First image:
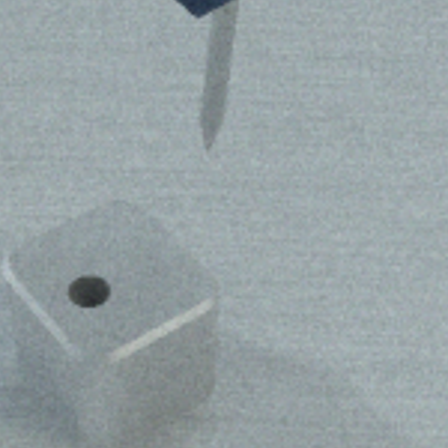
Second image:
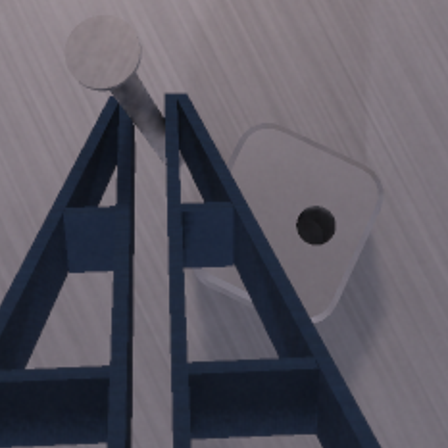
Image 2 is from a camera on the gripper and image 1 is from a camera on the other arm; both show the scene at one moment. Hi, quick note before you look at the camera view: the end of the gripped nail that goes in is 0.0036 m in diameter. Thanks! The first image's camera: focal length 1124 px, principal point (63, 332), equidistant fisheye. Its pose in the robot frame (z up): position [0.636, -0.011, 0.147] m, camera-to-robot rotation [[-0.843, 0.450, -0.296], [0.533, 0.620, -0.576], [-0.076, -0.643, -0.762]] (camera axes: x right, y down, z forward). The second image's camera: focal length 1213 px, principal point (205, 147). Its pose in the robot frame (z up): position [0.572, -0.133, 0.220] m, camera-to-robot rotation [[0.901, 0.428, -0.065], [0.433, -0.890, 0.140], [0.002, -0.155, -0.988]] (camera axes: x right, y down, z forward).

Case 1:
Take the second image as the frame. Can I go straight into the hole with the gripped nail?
No. Swing the gripped nail's tail end 6 deg right and 3 deg down in the image, pivoting on its tip. Shift the gripped nail 22.1 mm right and 8.2 mm down in the image. Then slide it straight in.
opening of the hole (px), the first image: (89, 291)
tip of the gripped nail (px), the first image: (207, 150)
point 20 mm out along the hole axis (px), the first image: (80, 192)
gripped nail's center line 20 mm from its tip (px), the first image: (222, 34)
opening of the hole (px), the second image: (316, 225)
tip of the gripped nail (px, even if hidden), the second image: (178, 163)
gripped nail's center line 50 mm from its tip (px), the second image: (121, 79)
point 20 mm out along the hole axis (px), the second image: (328, 213)
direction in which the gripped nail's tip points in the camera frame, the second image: [0.11, 0.20, 0.97]
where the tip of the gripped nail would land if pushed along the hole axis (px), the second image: (180, 175)
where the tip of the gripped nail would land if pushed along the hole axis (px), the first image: (206, 217)

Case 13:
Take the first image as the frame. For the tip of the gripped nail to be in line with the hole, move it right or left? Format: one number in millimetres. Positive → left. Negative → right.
18.2

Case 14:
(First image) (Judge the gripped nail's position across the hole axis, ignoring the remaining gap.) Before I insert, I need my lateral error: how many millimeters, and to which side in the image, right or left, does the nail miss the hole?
18.2 mm, right
